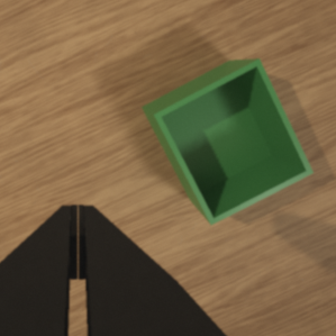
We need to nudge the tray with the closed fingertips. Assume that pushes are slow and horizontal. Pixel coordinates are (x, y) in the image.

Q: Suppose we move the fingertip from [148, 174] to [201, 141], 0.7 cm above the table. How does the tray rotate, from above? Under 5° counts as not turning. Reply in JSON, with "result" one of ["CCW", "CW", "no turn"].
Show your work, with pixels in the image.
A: In the image, it goes mostly right.
The center of mass is at [218, 136]. Projected to the push's height, it's at [212, 133].
The push's line passes through the center of mass.
Pushing right, through the center of mass, slides it with almost no turn.
Answer: {"result": "no turn"}
